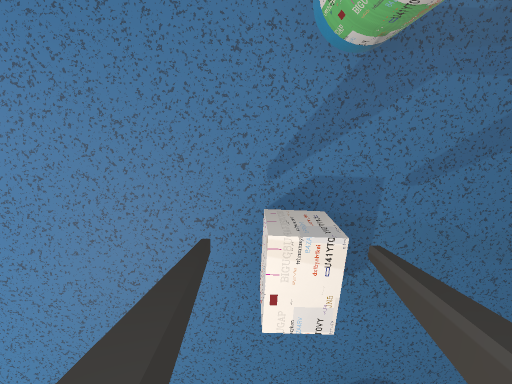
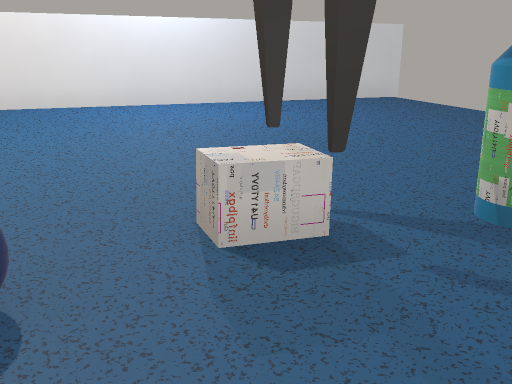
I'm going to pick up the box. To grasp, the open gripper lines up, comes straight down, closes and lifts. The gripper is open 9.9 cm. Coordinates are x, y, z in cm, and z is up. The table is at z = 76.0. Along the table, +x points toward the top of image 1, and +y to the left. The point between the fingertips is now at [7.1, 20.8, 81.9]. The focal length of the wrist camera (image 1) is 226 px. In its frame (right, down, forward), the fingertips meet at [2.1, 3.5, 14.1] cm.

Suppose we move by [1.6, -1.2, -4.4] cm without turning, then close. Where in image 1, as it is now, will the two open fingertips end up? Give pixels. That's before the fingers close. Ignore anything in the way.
[235, 200] and [359, 205]

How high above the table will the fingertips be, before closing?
1.6 cm

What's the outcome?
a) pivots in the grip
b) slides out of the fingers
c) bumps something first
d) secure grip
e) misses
e

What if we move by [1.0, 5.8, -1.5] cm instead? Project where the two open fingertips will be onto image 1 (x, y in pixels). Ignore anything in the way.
[127, 220] and [274, 226]

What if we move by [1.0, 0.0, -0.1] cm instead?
[210, 229] and [369, 235]
